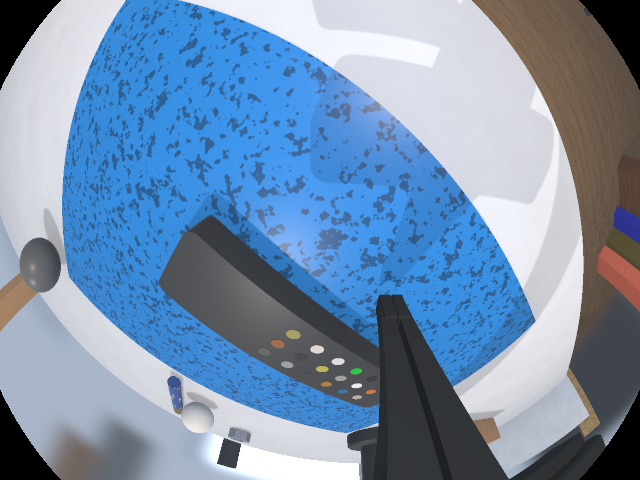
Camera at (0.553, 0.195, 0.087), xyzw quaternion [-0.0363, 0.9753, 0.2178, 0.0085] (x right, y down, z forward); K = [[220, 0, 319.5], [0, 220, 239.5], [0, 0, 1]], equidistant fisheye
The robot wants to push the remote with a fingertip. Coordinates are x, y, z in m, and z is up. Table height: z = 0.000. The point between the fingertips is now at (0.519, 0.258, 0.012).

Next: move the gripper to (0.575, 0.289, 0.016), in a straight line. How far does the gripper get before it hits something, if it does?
About 0.027 m

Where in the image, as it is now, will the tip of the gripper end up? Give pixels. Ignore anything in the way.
(270, 342)
